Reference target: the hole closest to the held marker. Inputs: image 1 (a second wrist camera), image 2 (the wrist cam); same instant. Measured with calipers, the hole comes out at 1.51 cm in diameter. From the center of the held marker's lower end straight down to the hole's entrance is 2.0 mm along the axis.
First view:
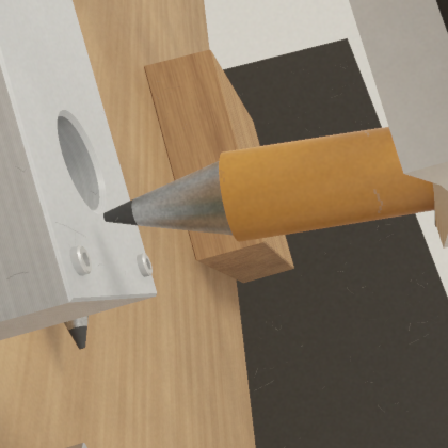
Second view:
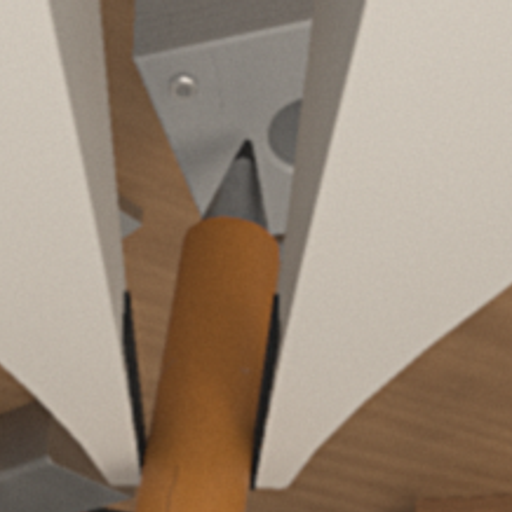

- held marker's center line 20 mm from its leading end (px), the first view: (238, 196)
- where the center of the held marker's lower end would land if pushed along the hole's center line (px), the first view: (91, 221)
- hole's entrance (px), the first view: (83, 162)
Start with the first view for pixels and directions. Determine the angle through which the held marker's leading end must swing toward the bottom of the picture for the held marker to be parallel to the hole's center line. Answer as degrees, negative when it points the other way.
6.1
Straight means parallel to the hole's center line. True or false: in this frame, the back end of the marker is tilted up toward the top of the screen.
False
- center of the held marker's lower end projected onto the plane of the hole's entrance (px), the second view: (247, 131)
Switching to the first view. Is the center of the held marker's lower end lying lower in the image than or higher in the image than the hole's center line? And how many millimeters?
8.8 mm lower
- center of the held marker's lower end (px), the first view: (105, 217)
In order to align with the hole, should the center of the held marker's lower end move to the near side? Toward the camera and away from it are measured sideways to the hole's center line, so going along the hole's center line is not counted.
no
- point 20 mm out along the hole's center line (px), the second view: (321, 252)
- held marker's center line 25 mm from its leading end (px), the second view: (225, 285)
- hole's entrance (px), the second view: (317, 138)
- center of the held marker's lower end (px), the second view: (247, 142)
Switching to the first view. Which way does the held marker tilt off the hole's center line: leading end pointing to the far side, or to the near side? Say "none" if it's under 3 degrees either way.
far side
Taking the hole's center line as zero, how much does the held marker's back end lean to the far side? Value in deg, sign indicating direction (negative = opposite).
-4.0
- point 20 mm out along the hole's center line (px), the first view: (210, 129)
